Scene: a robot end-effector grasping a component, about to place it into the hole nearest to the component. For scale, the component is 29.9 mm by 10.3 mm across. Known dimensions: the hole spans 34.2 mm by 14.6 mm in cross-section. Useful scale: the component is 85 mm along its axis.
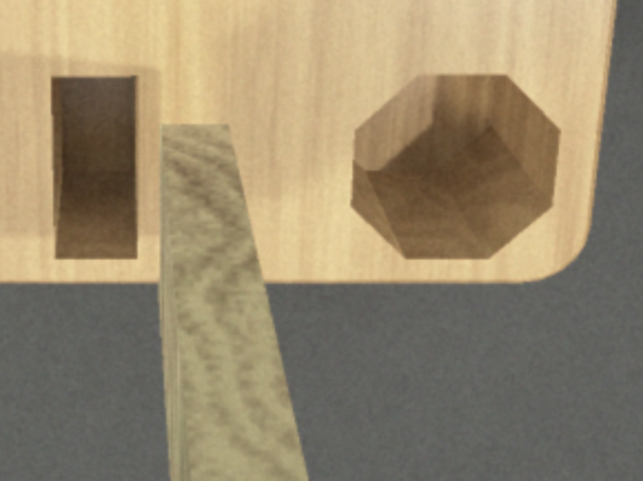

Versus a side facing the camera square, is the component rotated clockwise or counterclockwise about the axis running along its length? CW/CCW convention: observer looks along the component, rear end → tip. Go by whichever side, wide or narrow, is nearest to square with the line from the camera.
Clockwise
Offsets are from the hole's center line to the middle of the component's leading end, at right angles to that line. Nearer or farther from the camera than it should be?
nearer
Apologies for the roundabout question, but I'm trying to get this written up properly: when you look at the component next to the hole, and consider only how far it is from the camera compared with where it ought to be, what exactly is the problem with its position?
It's too close to the camera
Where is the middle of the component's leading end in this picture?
[192, 212]
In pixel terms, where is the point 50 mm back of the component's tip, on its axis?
[220, 428]
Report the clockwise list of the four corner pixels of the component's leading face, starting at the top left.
[160, 123], [228, 122], [224, 298], [158, 298]
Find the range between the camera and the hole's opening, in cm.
20.3 cm
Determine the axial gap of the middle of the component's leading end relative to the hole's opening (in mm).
19 mm
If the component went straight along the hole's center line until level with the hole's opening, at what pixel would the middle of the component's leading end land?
[185, 157]
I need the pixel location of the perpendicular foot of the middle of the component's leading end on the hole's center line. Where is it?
[93, 226]
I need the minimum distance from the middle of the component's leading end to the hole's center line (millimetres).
16 mm
